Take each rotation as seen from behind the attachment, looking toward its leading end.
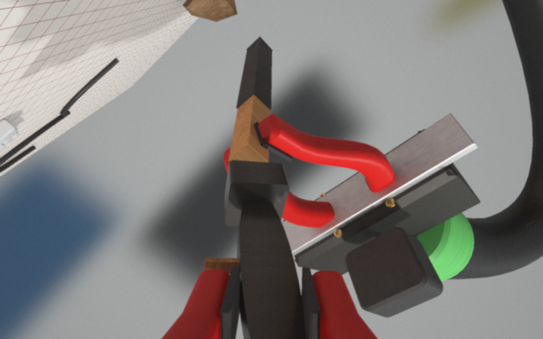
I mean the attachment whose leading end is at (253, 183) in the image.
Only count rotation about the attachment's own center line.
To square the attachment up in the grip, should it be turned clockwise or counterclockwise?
Counterclockwise
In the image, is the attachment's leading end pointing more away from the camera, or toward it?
Away
